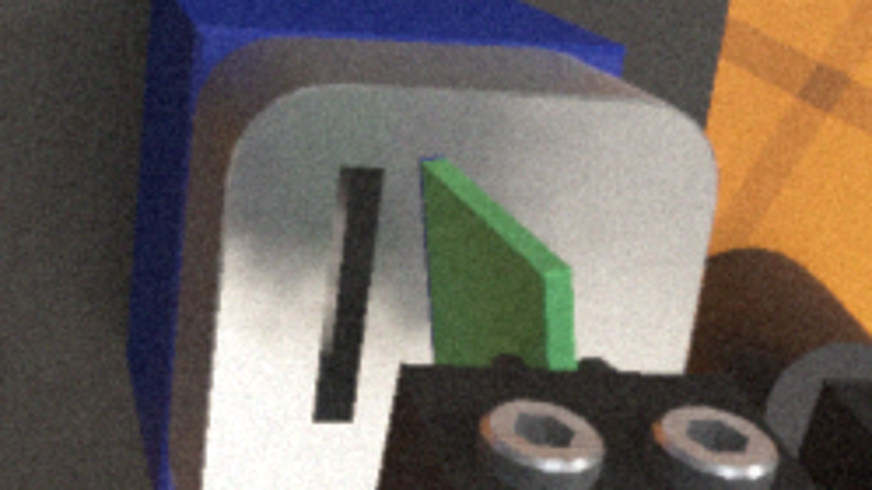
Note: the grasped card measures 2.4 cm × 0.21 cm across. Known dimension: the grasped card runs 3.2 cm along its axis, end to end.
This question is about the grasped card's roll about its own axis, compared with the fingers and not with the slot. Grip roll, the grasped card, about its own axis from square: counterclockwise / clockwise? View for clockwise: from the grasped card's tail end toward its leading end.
Counterclockwise
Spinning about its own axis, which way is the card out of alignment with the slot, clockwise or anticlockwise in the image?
It's out anticlockwise.
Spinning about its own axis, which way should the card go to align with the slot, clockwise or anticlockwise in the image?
It should go clockwise.
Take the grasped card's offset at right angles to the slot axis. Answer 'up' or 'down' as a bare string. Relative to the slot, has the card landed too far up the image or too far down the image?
up
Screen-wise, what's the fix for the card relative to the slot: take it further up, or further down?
Take it further down on the screen.
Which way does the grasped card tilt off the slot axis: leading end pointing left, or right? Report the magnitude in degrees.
0°
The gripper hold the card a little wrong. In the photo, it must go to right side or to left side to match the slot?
Left side
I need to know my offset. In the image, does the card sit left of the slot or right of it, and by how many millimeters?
Right of it, 6.0 mm
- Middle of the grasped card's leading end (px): (438, 285)
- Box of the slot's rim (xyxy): [311, 165, 384, 424]
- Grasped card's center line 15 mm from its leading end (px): (489, 346)
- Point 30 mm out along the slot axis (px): (430, 428)
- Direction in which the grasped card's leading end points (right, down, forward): [-0.03, -0.31, 0.95]
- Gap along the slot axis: 9.1 mm
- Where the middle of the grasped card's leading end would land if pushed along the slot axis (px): (412, 254)
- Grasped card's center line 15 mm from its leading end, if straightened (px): (489, 346)
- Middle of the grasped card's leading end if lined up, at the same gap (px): (368, 332)
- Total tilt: 0°
